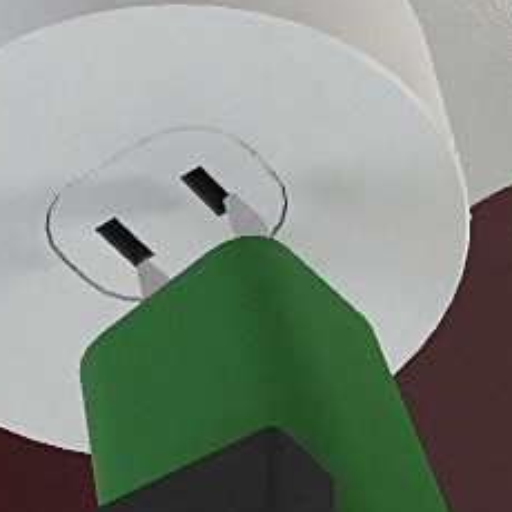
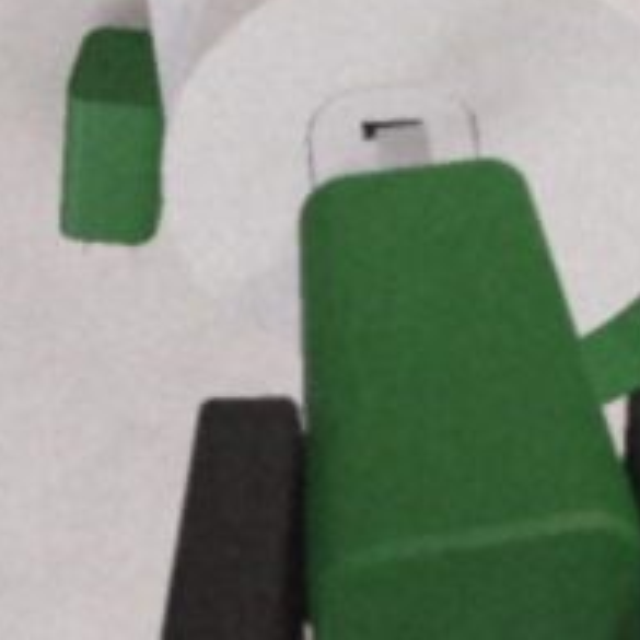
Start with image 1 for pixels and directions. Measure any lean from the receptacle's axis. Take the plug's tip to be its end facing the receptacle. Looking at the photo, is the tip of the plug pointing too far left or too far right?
It's pointing too far left.
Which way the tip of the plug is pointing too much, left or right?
It points too much to the left.
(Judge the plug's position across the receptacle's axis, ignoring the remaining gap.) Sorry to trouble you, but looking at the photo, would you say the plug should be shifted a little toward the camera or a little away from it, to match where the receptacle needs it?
away
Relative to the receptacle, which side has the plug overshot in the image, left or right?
Right
